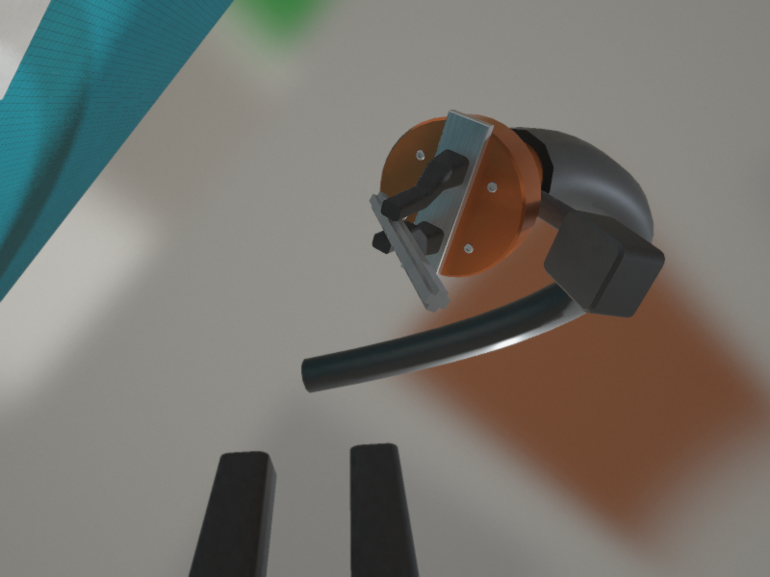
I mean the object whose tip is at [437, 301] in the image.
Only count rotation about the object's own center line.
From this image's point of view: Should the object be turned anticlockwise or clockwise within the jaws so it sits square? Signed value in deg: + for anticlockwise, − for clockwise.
16
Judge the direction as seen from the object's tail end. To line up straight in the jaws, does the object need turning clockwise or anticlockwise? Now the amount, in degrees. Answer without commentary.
Clockwise, 16 deg
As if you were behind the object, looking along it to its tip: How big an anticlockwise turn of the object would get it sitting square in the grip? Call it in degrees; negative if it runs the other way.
-16
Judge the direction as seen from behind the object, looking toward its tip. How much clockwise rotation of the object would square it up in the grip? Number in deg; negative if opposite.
16
